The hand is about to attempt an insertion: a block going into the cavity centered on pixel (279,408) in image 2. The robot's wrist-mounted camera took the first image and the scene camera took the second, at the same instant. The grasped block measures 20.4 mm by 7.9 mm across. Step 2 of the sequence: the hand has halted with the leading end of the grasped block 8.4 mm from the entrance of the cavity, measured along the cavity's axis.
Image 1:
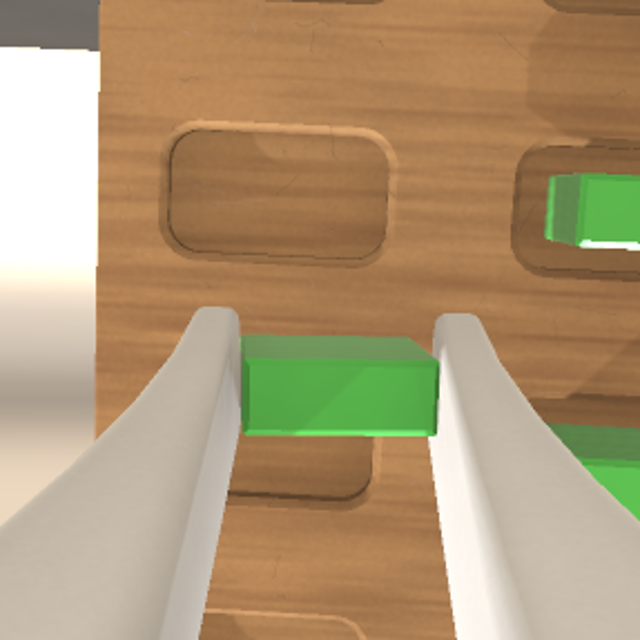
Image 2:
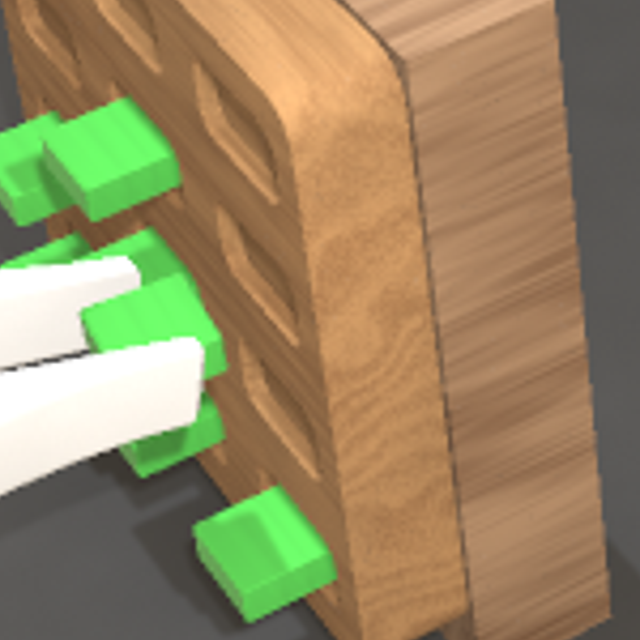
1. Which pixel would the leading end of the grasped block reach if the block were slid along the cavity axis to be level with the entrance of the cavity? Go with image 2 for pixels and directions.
(247, 301)
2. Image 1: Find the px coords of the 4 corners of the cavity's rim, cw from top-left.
(168, 127), (392, 137), (384, 261), (165, 251)
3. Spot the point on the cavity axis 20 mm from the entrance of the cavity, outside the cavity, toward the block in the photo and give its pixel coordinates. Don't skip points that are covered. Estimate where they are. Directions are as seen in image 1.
(266, 195)
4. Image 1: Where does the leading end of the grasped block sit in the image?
(324, 367)
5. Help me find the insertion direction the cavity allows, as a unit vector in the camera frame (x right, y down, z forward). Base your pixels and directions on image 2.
[0.87, -0.33, 0.36]
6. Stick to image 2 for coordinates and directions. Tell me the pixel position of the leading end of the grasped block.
(205, 320)
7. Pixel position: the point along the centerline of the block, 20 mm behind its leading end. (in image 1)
(342, 398)
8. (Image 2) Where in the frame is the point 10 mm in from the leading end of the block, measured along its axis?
(153, 339)
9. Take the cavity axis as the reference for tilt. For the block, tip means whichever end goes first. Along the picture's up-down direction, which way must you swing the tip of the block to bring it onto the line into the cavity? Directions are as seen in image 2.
Upward
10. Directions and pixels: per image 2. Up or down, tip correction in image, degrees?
Up 4°
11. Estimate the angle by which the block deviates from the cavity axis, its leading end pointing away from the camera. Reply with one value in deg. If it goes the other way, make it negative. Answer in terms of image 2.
-5
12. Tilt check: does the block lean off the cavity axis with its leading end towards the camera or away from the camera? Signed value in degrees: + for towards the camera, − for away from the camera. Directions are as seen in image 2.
5
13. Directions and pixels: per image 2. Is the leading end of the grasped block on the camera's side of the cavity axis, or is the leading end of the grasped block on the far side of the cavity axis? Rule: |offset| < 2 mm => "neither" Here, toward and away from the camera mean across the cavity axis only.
camera's side
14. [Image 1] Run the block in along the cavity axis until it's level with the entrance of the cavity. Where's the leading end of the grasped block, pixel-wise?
(325, 357)
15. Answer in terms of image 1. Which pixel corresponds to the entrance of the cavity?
(277, 194)
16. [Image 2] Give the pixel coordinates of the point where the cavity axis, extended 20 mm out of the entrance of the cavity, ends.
(180, 454)
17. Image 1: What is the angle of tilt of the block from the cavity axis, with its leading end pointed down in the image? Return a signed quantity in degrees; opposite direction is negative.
0
